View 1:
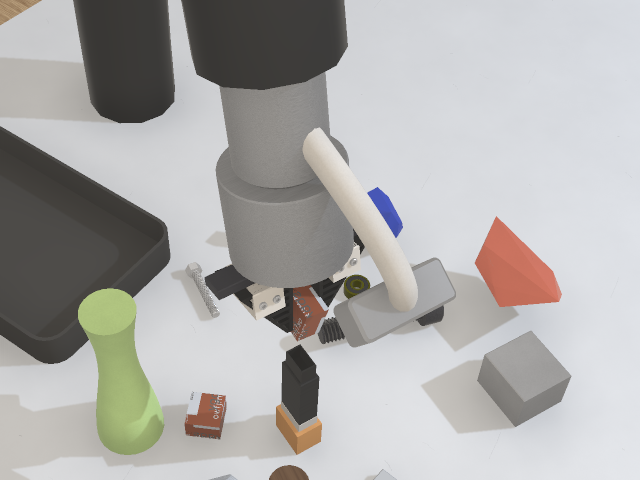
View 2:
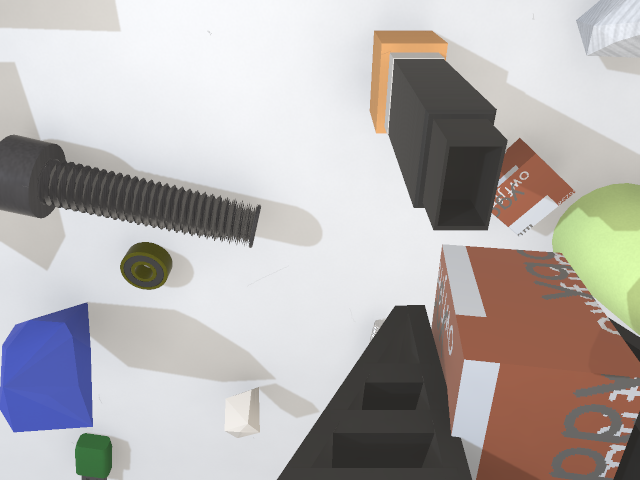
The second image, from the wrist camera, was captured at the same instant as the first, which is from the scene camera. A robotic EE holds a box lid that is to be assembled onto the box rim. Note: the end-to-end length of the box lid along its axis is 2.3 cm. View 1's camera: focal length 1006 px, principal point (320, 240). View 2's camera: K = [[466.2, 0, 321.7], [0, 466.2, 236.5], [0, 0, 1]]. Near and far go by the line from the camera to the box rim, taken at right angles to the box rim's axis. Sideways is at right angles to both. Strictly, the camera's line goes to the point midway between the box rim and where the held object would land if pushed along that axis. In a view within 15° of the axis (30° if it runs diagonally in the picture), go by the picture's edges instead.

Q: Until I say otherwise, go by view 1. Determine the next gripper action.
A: Swing the box lid's rear end 11.7° left, pivoting on its leading end. Shift the box lid 2 mm right and 8 mm closer to the camera. Then push it straight on.
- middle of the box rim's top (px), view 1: (301, 358)
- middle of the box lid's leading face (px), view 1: (297, 321)
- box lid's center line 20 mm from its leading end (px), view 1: (306, 301)
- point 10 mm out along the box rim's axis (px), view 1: (301, 348)
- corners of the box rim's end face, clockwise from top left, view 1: (285, 351), (300, 344), (316, 365), (301, 373)
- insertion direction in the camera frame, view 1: [-0.04, 0.65, 0.76]
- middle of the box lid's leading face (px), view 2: (487, 319)
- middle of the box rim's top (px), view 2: (468, 188)
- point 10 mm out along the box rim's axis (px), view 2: (486, 218)
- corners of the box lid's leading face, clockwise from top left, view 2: (441, 243), (560, 251), (527, 387), (424, 376)
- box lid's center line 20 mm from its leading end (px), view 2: (522, 440)
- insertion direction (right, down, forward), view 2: [0.00, -0.53, 0.85]
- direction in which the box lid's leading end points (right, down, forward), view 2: [0.15, -0.41, 0.90]
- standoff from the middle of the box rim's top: 23 mm
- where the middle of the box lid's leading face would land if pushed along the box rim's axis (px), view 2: (447, 229)
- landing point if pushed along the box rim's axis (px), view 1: (296, 346)
